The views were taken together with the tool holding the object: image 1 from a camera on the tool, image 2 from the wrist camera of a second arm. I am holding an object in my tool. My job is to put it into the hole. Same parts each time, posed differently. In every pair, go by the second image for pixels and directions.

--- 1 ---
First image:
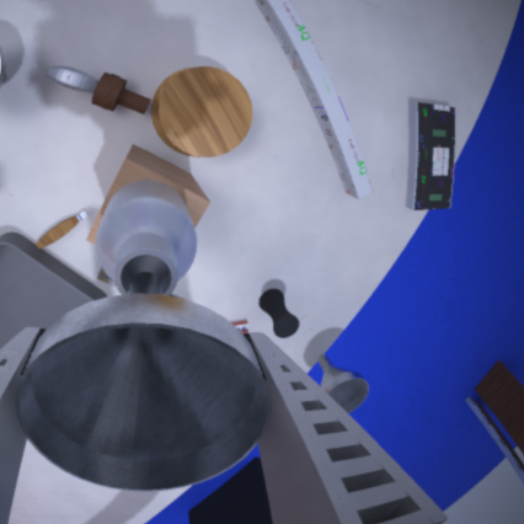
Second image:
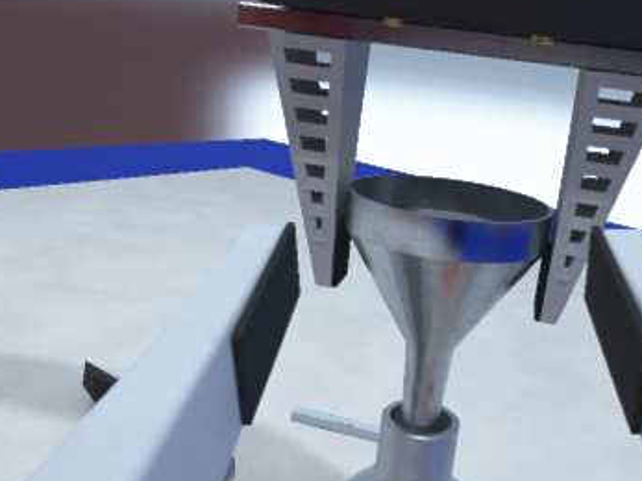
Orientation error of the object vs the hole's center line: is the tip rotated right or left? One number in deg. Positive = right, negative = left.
0
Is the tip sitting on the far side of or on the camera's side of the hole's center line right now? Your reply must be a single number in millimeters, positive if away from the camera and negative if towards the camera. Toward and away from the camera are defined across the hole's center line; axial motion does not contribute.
-2.2
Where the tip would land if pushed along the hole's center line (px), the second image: [419, 420]

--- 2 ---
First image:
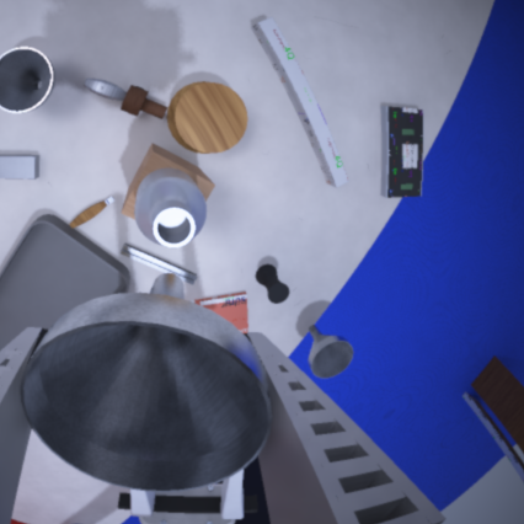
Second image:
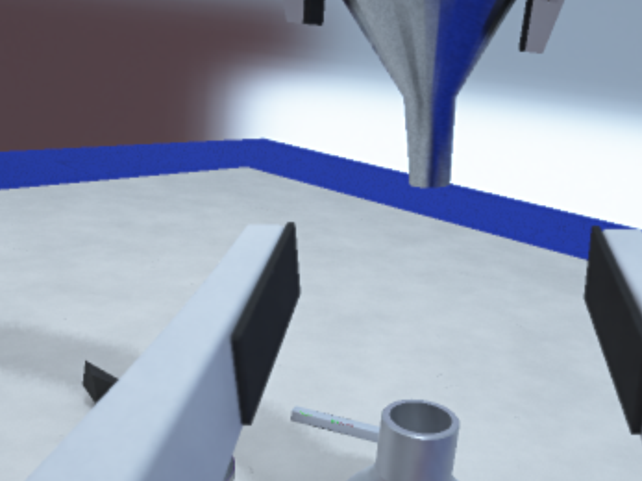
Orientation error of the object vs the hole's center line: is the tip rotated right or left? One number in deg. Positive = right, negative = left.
8
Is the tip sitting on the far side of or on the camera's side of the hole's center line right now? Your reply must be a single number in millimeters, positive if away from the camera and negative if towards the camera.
0.3
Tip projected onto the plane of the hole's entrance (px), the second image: [399, 413]

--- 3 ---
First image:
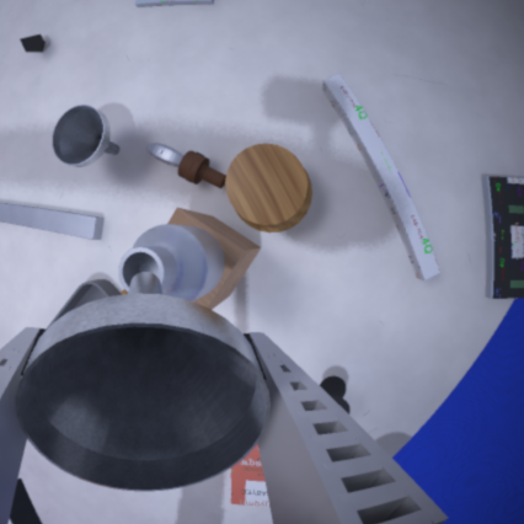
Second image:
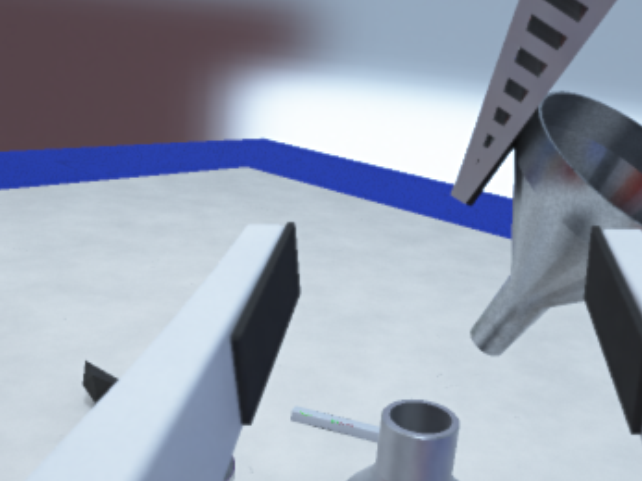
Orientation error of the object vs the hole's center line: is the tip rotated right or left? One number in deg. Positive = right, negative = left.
-24
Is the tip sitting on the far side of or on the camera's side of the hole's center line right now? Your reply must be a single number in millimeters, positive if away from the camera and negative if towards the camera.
-0.7
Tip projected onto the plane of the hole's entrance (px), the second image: [472, 427]

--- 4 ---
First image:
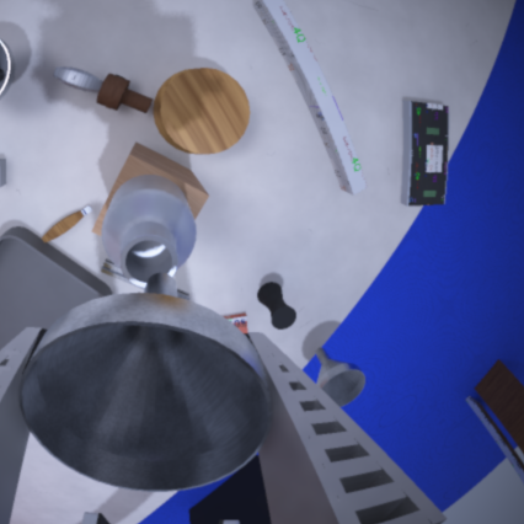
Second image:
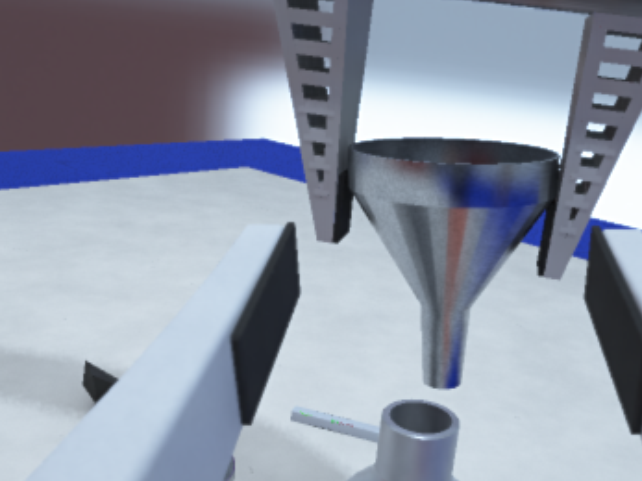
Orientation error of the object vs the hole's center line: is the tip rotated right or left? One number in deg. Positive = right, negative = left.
5
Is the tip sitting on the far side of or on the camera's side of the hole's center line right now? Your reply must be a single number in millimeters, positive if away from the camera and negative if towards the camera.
-3.4
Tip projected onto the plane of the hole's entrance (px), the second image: [435, 425]
